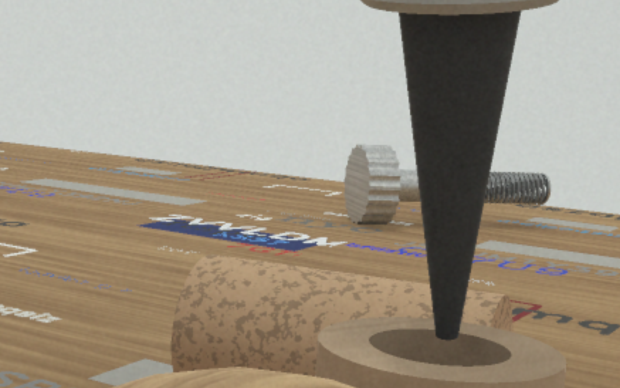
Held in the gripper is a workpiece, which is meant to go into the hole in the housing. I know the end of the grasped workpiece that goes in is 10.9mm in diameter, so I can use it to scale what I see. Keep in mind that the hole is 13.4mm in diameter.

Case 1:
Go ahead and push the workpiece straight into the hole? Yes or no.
No. Tilt the workpiece's back end 2.7° to the right and 10.3° further from the camera, pivoting on its leading end. Move the workpiece 3.3 mm nearer to the camera. Then slide it straight in.
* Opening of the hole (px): [439, 346]
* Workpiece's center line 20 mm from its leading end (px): [454, 140]
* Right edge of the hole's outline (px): [511, 354]
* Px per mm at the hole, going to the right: 10.7
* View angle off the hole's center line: 75.7°
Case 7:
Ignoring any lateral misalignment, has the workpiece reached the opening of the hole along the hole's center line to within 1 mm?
Yes
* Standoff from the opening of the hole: 0.4 mm
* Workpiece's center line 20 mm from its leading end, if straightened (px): [465, 134]
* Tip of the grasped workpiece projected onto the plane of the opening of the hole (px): [446, 339]
